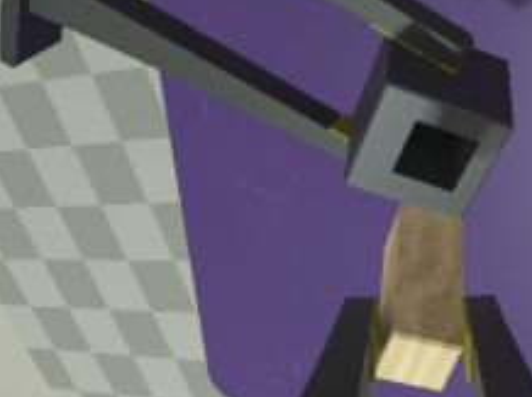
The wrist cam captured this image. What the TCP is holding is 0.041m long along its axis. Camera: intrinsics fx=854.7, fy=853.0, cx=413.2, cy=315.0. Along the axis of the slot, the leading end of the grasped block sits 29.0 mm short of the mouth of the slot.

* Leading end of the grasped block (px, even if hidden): (422, 231)
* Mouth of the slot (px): (434, 157)
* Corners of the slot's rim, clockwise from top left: (416, 119), (480, 142), (452, 192), (391, 172)
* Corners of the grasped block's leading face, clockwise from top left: (403, 203), (458, 217), (441, 257), (388, 244)
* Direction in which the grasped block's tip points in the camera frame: [0.03, -0.73, 0.69]
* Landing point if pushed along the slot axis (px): (425, 156)
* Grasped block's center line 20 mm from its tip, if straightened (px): (420, 291)
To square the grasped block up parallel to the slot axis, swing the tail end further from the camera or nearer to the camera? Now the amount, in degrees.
0°
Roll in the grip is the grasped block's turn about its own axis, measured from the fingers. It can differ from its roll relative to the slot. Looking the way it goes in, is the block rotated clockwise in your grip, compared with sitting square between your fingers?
Yes
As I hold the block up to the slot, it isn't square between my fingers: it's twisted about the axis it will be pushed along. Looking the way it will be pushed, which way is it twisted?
Clockwise
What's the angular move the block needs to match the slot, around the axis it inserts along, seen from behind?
5 degrees clockwise
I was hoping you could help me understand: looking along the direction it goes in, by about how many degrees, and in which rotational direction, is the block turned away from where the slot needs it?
5° counterclockwise
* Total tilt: 0°
